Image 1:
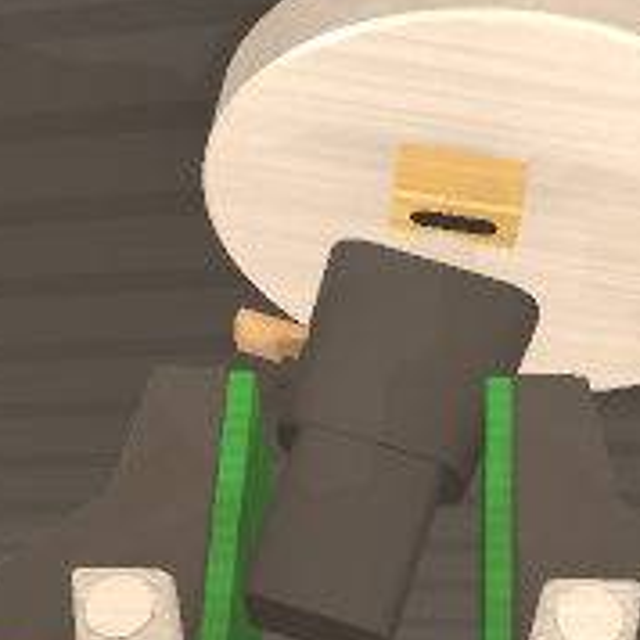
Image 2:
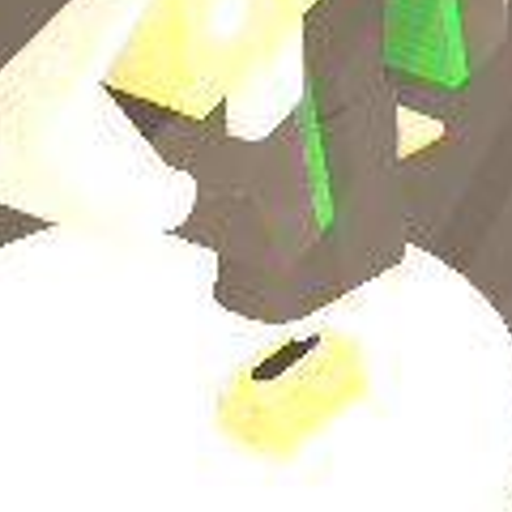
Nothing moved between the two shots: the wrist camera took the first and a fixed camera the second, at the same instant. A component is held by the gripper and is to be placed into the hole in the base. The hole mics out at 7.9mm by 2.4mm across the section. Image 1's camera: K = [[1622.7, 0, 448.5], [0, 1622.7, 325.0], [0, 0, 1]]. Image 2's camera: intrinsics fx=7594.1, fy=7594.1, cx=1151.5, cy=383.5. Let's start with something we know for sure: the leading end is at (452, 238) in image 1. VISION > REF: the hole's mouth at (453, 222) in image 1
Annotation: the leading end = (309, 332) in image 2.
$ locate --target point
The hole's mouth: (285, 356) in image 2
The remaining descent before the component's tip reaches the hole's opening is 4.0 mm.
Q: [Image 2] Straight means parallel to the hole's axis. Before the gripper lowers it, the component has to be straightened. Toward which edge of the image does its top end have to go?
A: Left
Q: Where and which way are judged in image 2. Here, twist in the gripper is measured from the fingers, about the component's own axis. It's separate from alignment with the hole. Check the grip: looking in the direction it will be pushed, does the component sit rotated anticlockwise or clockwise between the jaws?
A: It sits rotated clockwise between the jaws.
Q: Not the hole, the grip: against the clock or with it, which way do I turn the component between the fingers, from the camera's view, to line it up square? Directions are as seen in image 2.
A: against
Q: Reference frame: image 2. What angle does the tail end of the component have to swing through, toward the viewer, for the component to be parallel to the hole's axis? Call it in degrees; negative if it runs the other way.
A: 8
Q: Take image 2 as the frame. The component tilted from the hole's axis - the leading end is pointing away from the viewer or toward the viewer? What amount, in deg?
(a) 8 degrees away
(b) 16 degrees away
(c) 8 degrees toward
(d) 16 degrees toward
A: c
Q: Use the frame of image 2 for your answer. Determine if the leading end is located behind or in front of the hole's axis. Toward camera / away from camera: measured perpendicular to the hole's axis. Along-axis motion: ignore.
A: in front
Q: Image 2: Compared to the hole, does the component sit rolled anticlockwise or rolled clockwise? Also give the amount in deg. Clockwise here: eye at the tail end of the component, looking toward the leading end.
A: 0 degrees
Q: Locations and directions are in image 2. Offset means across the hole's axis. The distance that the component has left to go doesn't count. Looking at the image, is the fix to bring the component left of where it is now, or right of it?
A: The fix is to bring it left.
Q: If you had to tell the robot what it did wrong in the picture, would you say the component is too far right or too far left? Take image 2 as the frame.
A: I'd say it's too far right.
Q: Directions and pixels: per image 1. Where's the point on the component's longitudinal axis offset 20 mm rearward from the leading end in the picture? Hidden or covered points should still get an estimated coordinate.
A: (382, 432)
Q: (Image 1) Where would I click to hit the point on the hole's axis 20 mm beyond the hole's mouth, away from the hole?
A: (425, 414)
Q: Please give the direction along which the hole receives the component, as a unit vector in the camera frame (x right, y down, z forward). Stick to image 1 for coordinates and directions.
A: [0.12, -0.83, 0.55]
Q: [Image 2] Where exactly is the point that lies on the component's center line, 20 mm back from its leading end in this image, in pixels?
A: (312, 123)
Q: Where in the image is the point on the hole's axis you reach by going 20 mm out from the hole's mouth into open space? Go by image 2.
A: (266, 168)
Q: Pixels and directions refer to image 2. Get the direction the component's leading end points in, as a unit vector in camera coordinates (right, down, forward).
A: [-0.07, 0.86, 0.50]
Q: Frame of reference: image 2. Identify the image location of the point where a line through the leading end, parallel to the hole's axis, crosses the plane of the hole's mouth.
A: (313, 369)
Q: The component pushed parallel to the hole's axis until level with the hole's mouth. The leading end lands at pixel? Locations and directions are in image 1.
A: (457, 202)
